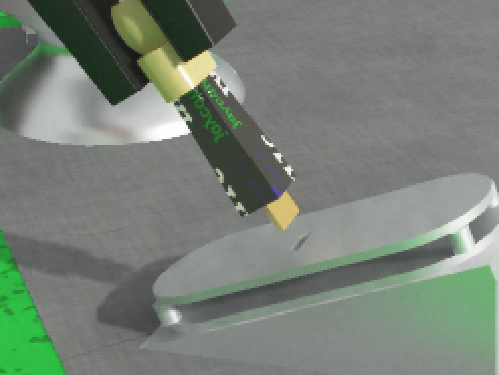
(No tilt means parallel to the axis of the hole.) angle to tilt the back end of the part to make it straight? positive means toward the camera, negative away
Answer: +4.5°
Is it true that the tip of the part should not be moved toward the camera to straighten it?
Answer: Yes
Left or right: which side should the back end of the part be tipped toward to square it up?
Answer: Right
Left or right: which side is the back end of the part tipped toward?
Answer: Left
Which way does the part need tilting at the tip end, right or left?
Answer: Left
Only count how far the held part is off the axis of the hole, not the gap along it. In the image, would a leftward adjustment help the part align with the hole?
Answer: No
